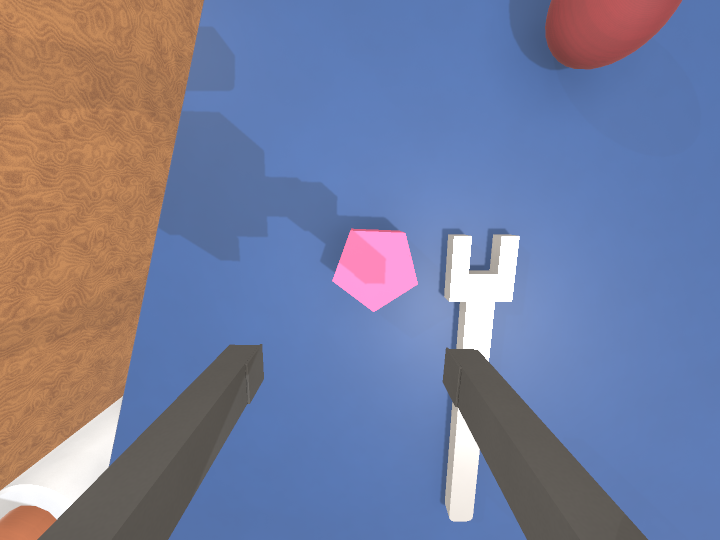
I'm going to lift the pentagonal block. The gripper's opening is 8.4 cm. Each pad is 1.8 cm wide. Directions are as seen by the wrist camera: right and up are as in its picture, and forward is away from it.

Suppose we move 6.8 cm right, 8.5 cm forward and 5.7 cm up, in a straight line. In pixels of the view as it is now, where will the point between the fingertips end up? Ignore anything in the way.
[442, 252]

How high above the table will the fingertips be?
1.4 cm

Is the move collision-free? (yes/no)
no

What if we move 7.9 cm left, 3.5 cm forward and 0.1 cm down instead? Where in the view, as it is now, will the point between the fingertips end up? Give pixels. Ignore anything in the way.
[223, 344]

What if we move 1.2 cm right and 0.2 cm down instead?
[379, 367]

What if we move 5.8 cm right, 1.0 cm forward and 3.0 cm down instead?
[469, 415]

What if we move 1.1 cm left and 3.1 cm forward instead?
[336, 344]

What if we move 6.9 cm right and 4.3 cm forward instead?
[465, 339]

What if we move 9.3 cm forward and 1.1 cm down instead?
[356, 337]

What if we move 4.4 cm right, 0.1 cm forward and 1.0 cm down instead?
[446, 383]

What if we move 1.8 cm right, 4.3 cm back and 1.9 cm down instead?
[411, 474]
